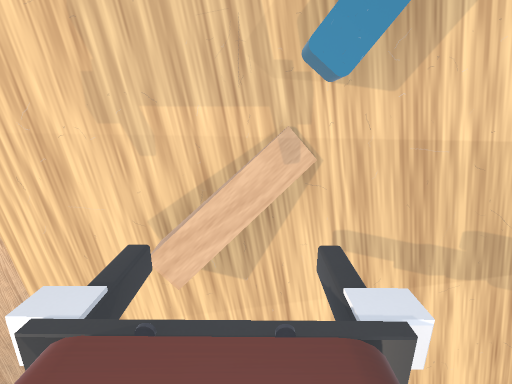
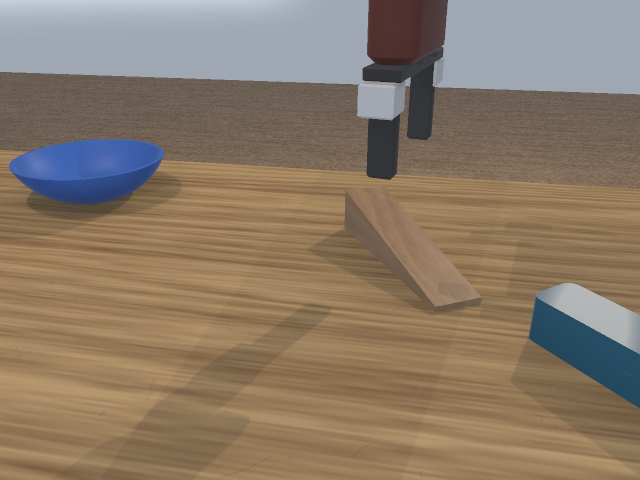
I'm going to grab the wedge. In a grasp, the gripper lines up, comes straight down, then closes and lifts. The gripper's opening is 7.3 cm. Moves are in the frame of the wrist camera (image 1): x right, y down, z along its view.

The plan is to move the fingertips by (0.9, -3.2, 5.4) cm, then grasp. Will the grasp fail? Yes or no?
Yes
